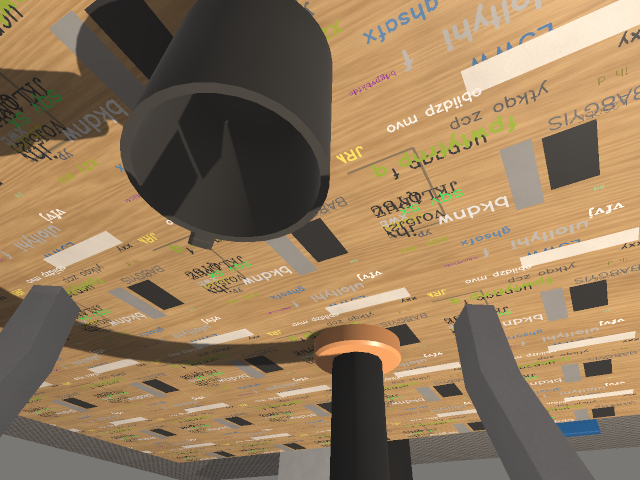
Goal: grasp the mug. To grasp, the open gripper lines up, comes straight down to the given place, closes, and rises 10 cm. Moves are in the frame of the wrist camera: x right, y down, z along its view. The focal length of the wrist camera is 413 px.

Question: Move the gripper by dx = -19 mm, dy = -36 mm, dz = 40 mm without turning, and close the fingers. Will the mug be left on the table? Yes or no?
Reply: Yes
